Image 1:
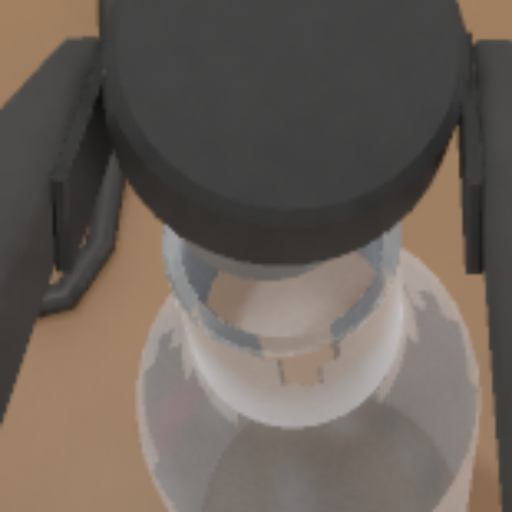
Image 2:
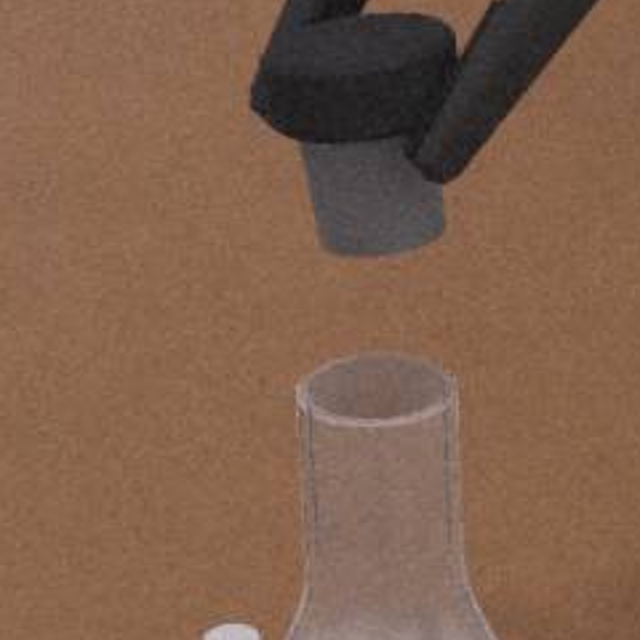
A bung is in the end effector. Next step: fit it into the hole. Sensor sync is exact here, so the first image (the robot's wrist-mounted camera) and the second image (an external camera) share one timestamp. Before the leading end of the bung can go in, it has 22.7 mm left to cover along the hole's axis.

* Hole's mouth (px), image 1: [281, 234]
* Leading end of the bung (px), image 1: [266, 179]
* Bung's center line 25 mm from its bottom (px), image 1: [286, 60]
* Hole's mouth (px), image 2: [376, 387]
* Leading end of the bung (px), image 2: [383, 235]
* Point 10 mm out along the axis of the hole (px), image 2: [373, 324]
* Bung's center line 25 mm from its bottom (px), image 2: [358, 61]
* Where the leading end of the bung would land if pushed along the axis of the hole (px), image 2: [389, 380]
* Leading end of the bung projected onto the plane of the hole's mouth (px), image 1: [280, 262]
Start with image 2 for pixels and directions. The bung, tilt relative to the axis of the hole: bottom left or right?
Right
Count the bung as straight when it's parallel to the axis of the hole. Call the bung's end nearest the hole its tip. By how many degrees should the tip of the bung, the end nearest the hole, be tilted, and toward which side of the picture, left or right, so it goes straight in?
5° to the left
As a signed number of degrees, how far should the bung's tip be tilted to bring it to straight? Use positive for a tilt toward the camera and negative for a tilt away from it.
-5°
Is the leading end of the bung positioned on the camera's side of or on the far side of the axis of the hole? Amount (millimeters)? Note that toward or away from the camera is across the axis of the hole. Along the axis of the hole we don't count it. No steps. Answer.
Far side, 2.0 mm
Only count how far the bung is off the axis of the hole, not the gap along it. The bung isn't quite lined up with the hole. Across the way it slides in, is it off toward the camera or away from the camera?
away
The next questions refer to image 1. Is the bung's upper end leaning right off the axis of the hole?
Yes
